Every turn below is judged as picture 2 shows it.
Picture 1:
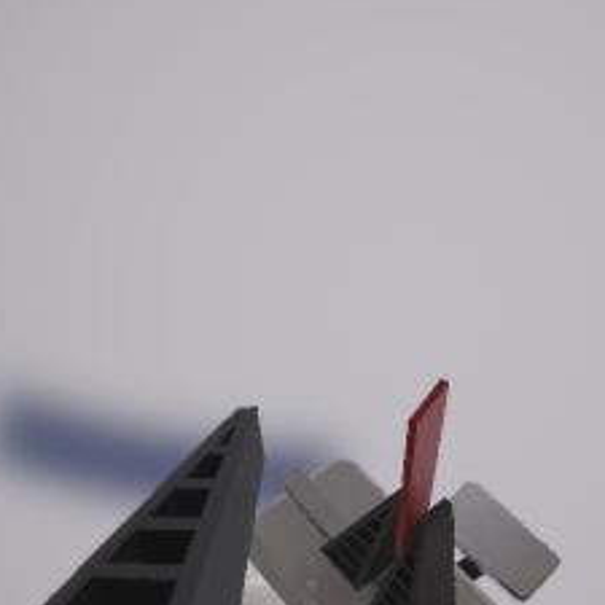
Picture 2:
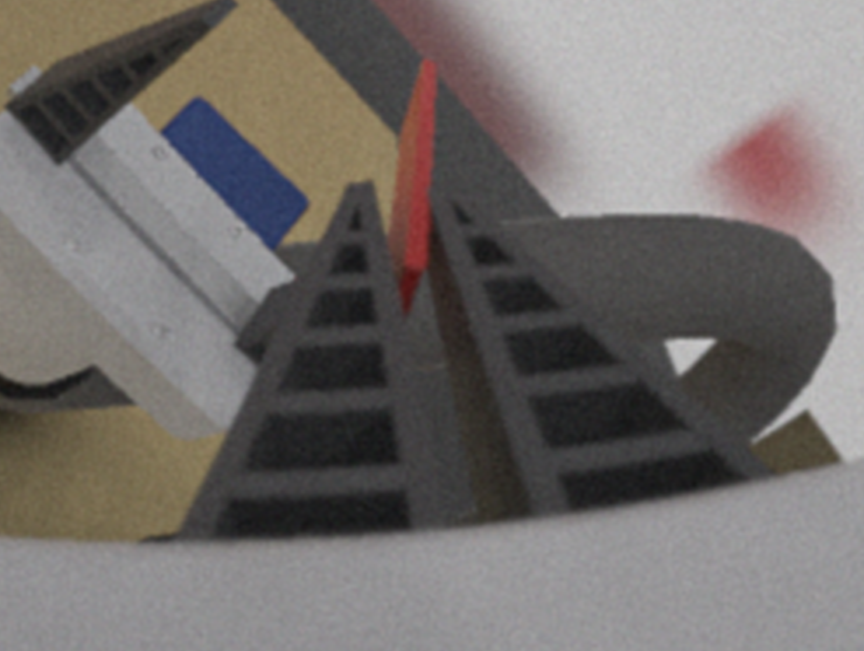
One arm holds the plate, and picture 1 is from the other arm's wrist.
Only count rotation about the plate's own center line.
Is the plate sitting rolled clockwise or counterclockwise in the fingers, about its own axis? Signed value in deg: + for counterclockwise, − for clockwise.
-15
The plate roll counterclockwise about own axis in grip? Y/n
No
